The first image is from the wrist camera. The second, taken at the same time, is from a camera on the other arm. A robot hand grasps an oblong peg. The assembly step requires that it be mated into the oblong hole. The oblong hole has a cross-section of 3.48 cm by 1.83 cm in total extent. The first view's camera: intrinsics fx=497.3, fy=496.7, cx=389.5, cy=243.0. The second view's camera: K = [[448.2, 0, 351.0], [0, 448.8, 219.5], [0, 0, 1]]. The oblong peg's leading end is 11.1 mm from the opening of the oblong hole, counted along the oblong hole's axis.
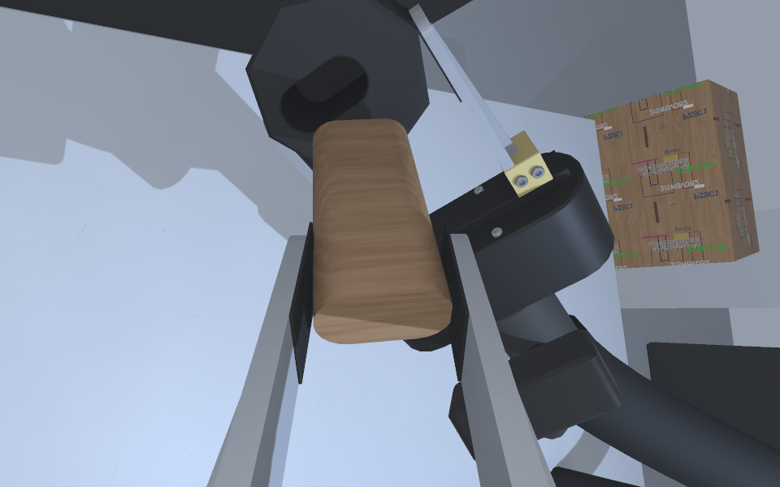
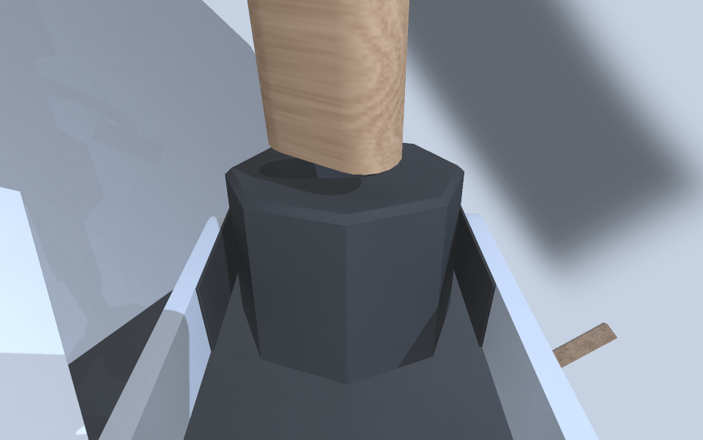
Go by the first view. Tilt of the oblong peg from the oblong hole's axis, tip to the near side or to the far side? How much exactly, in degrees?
near side, 9°
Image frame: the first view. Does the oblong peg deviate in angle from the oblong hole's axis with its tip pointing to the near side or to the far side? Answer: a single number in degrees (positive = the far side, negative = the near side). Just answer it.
-9
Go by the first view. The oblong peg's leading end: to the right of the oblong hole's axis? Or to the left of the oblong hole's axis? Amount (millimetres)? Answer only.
right, 15.7 mm
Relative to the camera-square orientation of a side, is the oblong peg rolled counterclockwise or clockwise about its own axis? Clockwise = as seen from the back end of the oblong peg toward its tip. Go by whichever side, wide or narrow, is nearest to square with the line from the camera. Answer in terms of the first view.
clockwise
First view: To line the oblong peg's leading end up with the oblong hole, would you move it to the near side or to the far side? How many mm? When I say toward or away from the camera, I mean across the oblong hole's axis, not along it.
near side, 9.9 mm
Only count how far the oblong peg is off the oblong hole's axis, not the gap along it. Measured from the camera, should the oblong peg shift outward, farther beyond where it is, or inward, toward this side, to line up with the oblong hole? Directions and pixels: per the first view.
Inward
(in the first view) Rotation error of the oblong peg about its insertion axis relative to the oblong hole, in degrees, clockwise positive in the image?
+34
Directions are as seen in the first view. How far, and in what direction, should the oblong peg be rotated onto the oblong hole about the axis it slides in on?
34 degrees counterclockwise
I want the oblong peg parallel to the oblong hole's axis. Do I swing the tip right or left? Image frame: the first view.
right
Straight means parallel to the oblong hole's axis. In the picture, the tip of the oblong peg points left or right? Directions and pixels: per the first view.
left
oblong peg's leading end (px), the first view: (360, 141)
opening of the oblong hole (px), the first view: (323, 96)
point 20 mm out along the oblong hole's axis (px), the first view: (318, 114)
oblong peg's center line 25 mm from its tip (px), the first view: (366, 182)
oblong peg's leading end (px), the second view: (332, 145)
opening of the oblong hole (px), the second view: (321, 166)
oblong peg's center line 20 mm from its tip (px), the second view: (328, 58)
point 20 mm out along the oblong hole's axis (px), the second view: (319, 92)
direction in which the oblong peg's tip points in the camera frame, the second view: [0.02, 0.80, 0.60]
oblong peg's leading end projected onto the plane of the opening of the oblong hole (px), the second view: (333, 190)
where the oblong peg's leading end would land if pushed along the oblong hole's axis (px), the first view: (361, 130)
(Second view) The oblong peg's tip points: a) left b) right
b
